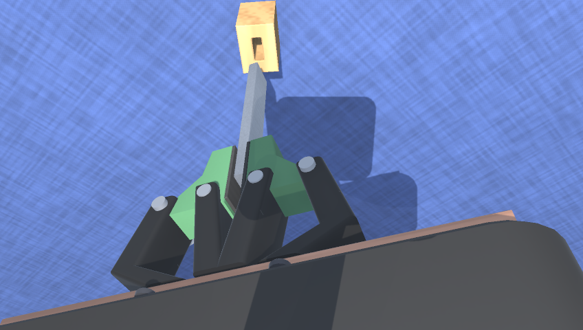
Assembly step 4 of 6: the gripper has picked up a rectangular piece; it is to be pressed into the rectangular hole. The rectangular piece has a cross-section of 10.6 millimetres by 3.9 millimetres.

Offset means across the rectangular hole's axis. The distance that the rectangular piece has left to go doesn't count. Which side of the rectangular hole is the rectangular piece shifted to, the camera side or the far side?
The far side, 3.4 mm.
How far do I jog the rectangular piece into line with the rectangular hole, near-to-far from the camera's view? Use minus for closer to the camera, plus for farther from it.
-3.4 mm
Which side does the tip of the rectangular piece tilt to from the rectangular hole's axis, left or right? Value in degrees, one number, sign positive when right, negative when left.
0
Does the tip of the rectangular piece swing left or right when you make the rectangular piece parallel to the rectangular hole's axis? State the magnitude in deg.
0°
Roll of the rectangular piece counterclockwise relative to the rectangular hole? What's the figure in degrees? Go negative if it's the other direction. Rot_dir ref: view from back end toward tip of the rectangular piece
16
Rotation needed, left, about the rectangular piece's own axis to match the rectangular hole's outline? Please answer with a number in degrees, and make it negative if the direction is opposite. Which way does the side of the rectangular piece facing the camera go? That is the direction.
-16
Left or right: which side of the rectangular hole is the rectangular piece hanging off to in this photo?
right
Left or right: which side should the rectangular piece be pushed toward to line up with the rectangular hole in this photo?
left
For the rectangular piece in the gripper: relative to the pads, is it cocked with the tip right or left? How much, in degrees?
1° left
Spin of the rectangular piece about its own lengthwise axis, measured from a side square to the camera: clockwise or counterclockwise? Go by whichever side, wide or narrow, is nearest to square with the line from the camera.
counterclockwise
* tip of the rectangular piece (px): [258, 74]
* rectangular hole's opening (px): [257, 49]
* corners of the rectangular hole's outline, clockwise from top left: [251, 38], [261, 38], [263, 60], [254, 61]
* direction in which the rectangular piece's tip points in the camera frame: [0.00, -0.66, 0.75]
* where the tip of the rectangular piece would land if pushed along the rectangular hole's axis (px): [260, 57]
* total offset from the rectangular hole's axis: 3.7 mm
